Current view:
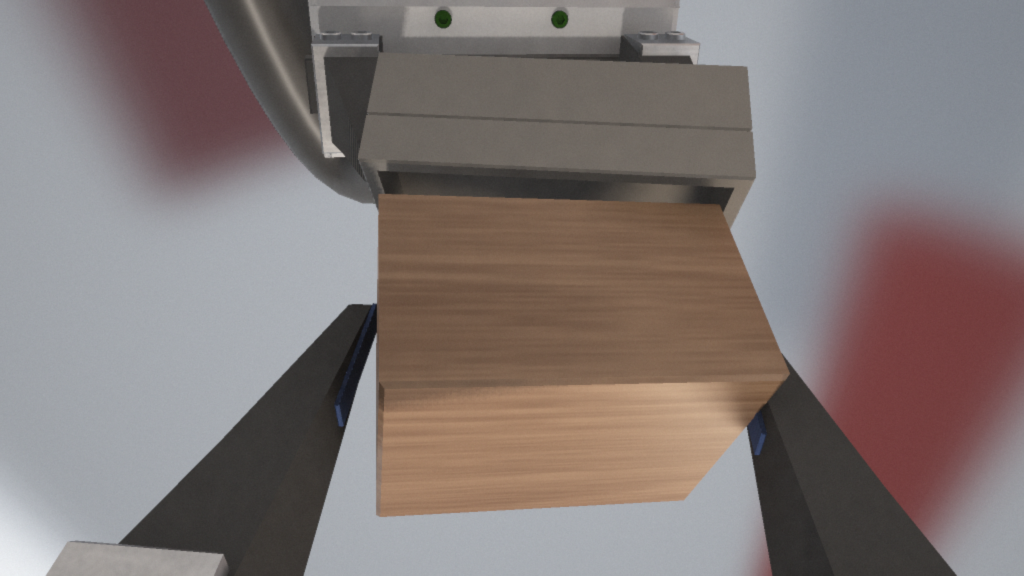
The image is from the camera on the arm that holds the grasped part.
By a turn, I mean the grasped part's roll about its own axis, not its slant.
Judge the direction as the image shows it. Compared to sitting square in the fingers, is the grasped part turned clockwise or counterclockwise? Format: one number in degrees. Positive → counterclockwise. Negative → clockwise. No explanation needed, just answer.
-10
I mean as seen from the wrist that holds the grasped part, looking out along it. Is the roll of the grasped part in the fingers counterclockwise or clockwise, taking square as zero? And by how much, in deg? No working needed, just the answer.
clockwise, 10 degrees
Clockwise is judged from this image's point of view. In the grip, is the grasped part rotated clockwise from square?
yes
